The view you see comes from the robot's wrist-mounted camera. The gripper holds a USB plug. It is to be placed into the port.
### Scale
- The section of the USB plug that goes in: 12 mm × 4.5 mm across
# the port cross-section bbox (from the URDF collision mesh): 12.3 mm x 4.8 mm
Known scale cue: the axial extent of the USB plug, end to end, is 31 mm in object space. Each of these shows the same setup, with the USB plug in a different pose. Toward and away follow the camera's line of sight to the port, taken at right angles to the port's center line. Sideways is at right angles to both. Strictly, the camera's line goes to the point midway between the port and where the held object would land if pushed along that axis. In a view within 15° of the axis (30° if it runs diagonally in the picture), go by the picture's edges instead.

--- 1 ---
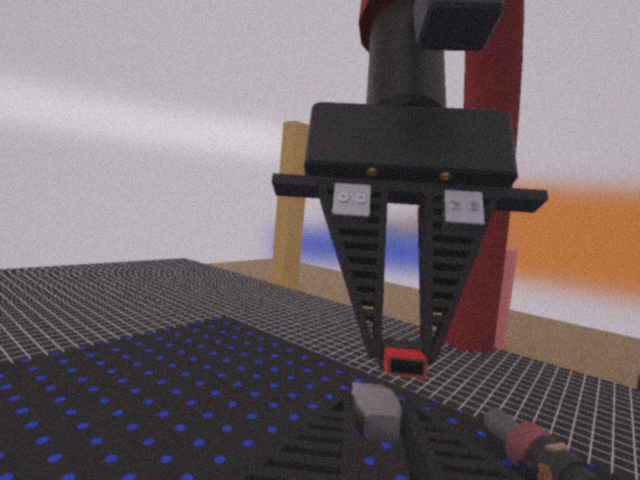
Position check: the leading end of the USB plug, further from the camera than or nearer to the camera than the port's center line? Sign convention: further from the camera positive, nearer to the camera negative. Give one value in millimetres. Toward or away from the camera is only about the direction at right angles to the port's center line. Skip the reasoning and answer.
2.6

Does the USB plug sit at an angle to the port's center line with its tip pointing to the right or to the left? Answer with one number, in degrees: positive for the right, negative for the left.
-4

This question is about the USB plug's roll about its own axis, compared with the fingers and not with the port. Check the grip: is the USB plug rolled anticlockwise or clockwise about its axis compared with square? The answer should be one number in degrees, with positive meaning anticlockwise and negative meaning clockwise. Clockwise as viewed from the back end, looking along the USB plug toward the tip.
0
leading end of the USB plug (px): [367, 389]
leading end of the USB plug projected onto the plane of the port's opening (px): [367, 385]

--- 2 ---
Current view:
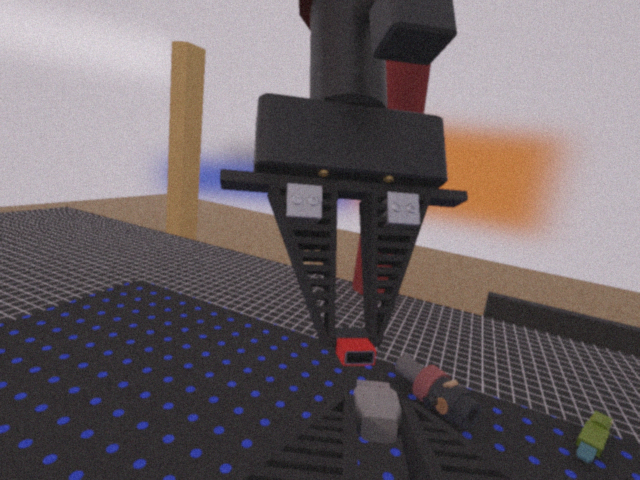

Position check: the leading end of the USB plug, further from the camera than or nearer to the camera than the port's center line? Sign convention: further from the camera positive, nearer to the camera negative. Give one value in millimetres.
-2.6

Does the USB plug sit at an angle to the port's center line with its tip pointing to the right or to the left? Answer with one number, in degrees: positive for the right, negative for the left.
10

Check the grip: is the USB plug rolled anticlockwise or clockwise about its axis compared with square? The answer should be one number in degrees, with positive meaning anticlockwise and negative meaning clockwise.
0
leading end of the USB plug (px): [372, 386]
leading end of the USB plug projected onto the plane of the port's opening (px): [352, 356]

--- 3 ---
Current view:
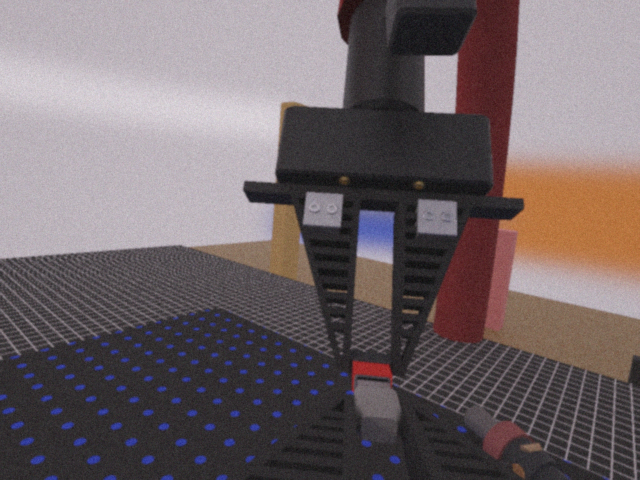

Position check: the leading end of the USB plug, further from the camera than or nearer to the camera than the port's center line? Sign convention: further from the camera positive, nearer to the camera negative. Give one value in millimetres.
0.0

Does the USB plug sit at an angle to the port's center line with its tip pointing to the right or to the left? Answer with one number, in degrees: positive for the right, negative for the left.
0

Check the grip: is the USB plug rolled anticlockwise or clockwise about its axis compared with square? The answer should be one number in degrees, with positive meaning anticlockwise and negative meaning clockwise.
0
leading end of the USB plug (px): [372, 386]
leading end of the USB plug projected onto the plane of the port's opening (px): [372, 384]

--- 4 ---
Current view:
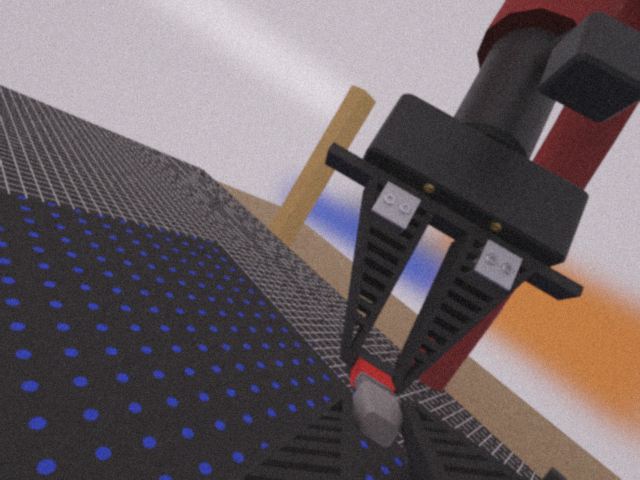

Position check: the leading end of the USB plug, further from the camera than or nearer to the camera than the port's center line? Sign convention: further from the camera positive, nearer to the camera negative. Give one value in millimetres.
-0.1

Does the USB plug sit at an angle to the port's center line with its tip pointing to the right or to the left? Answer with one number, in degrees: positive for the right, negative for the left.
0

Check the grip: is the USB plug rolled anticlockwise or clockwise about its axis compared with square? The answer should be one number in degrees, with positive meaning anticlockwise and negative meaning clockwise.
-27
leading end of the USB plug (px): [372, 387]
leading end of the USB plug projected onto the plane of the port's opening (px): [372, 387]
